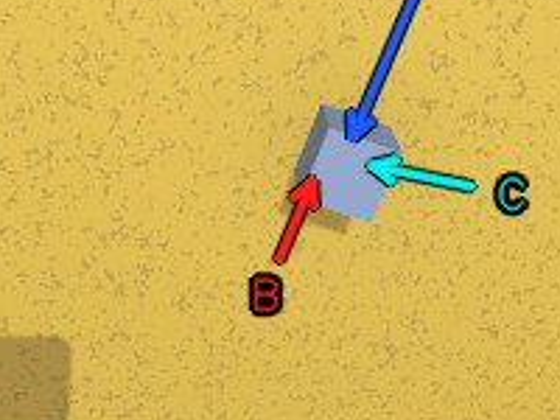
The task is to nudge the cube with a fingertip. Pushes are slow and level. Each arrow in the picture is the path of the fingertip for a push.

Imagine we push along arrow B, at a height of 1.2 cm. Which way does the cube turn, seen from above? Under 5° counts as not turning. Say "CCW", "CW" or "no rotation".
CW
